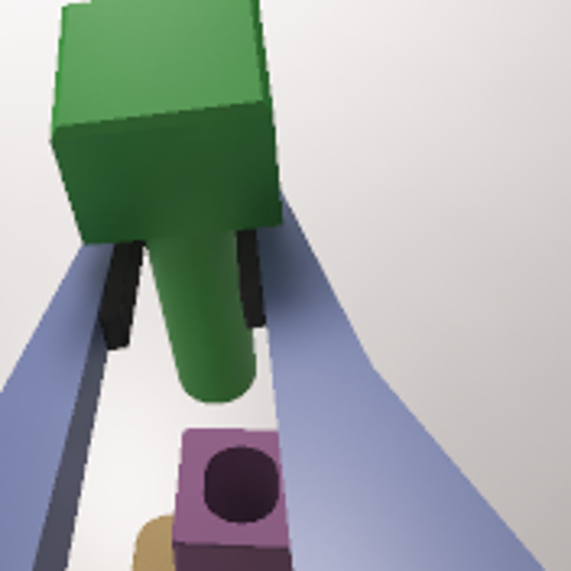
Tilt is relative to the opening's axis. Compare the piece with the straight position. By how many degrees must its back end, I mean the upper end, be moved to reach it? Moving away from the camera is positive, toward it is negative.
+16°
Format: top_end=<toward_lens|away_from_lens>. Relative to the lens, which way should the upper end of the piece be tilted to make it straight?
top_end=away_from_lens
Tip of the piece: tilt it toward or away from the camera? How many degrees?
Toward, 16°
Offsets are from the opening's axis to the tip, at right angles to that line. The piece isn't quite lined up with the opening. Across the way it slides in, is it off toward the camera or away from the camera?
away
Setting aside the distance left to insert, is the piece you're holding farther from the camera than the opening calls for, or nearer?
Farther
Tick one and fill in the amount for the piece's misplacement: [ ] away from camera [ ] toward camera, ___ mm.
Away from camera, 1.4 mm
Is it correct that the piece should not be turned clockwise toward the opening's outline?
No
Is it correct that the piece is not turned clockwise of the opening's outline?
Yes
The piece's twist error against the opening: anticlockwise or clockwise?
The twist error is anticlockwise.
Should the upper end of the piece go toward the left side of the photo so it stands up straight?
No
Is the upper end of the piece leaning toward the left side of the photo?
Yes
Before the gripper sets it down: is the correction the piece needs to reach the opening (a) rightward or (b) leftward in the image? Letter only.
a
